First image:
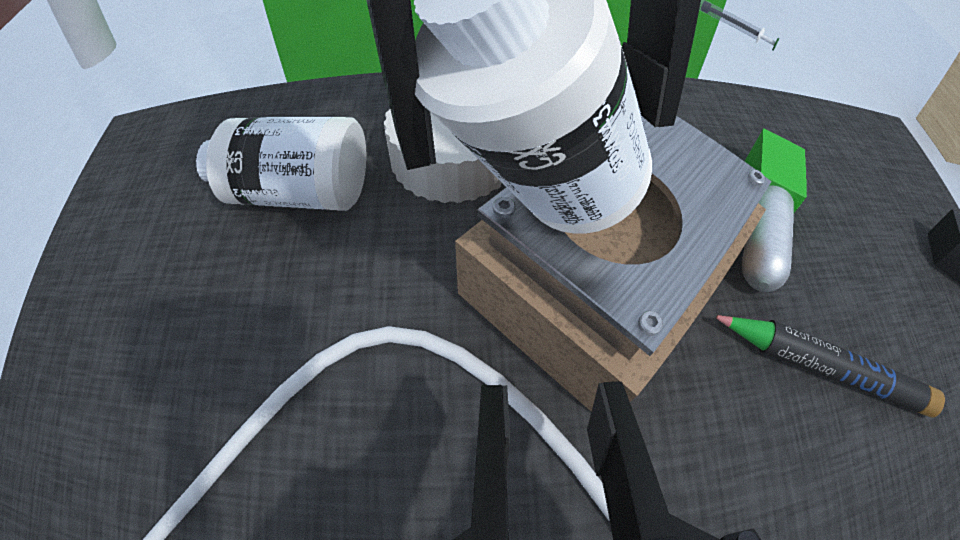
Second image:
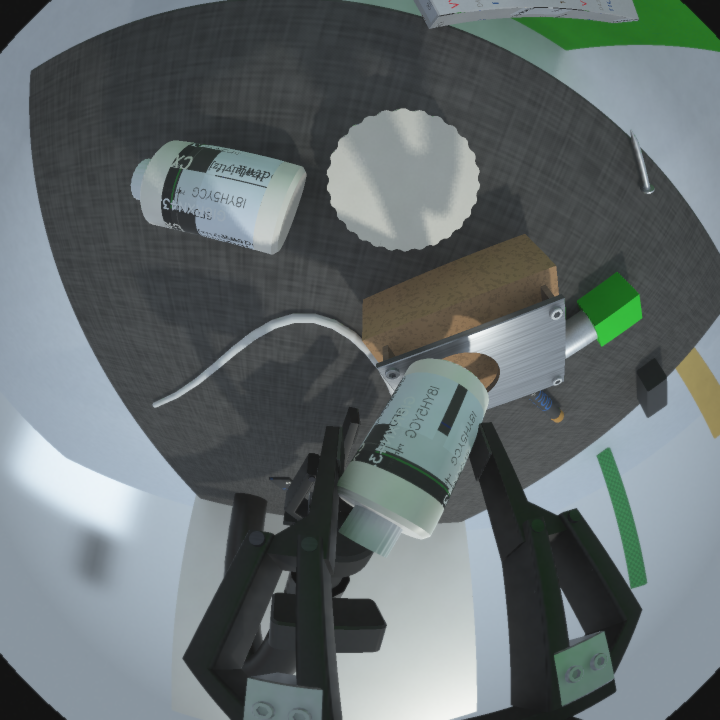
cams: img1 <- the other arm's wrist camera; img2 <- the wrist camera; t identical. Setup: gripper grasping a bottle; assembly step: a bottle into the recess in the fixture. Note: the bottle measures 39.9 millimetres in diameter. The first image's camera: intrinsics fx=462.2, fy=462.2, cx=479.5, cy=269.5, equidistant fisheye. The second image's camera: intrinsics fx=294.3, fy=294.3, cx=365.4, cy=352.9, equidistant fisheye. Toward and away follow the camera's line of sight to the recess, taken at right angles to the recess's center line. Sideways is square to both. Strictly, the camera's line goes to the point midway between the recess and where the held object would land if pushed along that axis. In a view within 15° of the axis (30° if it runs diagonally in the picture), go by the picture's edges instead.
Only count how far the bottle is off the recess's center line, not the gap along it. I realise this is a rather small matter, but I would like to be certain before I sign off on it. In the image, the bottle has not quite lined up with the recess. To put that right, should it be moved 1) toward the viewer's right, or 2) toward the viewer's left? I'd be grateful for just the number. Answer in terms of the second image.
1
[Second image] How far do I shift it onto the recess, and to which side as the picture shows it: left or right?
6.2 mm to the right
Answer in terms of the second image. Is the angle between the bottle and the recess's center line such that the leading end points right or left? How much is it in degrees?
right, 30.6 deg
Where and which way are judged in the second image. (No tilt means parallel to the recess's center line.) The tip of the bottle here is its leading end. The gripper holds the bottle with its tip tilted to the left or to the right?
The tip is tilted to the right.
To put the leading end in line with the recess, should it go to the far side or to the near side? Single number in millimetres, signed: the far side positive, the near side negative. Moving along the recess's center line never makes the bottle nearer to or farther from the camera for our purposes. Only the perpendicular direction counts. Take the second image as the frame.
11.4
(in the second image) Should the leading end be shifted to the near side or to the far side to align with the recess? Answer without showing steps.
far side
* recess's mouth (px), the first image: (619, 206)
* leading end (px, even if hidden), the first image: (585, 171)
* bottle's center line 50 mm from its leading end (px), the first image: (525, 69)
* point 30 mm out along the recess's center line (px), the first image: (646, 133)
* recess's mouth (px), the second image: (460, 381)
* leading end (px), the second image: (448, 386)
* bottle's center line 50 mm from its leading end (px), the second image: (397, 485)
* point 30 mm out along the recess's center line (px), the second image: (472, 434)
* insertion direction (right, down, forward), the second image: [0.00, -0.72, 0.70]
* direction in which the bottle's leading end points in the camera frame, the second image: [0.50, -0.70, 0.51]
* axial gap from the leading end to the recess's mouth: 9.4 mm
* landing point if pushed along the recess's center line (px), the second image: (444, 371)
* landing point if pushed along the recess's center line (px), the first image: (579, 192)
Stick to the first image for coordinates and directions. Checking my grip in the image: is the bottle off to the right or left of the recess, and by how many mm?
Left, 13.0 mm
